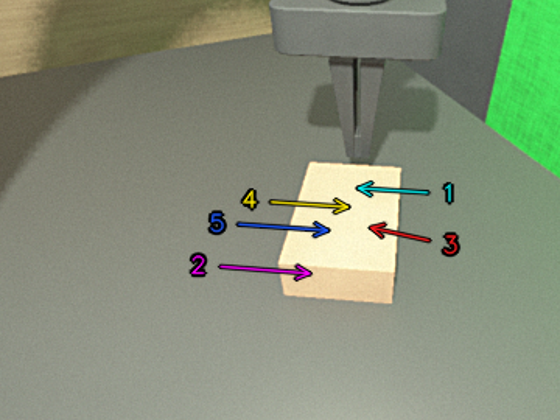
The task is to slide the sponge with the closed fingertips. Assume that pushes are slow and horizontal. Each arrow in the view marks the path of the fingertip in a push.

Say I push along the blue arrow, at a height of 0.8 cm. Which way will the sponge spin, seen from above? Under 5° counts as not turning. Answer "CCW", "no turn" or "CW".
no turn

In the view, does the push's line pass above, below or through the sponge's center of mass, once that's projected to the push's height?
Through it

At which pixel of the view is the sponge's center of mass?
[347, 226]

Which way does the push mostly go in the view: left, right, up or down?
right

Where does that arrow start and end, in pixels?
From [238, 224] to [327, 230]
